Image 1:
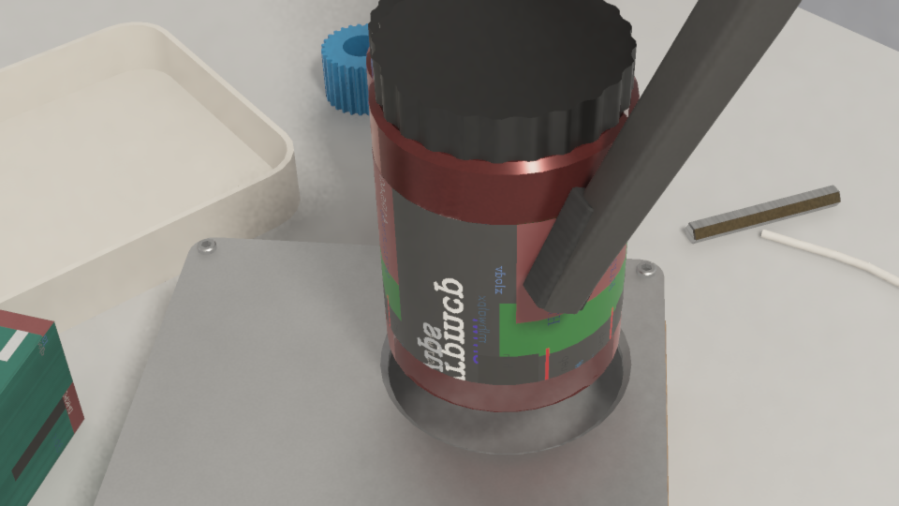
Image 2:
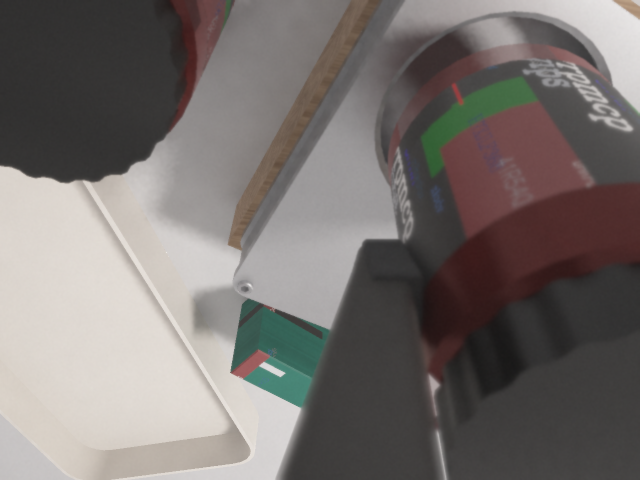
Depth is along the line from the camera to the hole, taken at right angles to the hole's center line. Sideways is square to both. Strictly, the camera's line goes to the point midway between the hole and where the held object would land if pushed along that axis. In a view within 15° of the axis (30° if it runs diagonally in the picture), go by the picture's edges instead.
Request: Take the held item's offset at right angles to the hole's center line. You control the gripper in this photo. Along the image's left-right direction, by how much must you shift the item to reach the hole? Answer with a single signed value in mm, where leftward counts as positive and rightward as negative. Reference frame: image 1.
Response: -1 mm

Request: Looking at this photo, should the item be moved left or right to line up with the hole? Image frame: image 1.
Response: It should be moved right.
